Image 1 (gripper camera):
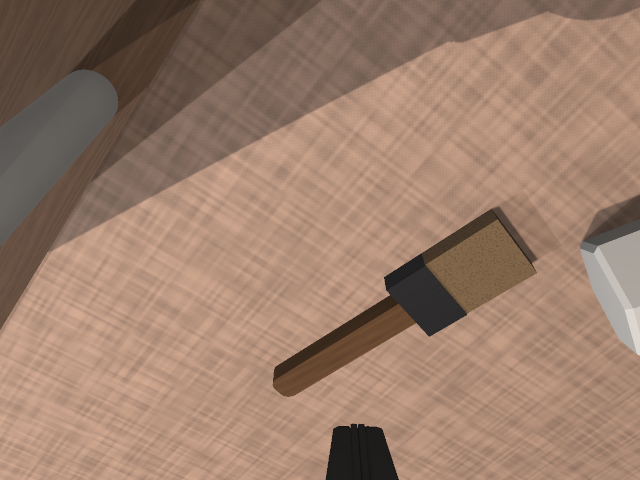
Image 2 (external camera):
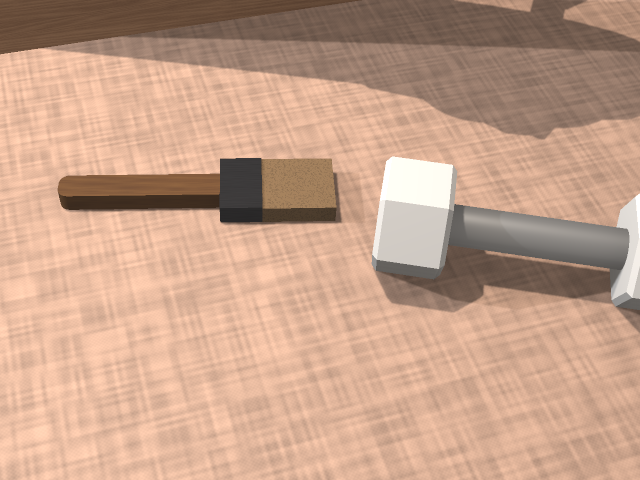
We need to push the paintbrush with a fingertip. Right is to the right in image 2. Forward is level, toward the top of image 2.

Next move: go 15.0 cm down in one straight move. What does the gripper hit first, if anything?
Nothing
